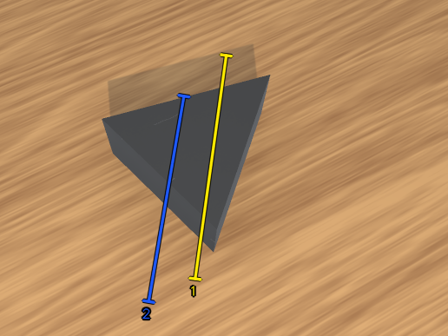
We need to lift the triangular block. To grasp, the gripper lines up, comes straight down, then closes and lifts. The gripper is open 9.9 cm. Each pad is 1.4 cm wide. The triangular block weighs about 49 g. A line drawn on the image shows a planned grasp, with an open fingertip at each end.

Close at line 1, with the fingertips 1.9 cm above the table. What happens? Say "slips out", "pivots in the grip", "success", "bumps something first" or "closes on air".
success
